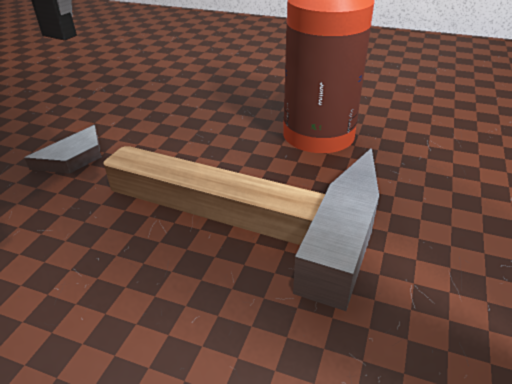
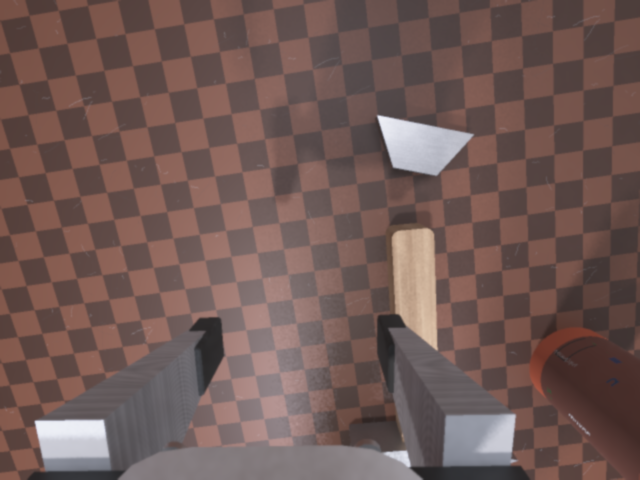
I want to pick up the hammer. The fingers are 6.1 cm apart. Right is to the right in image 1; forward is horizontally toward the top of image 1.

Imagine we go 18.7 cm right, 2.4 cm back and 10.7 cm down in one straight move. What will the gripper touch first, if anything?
The hammer
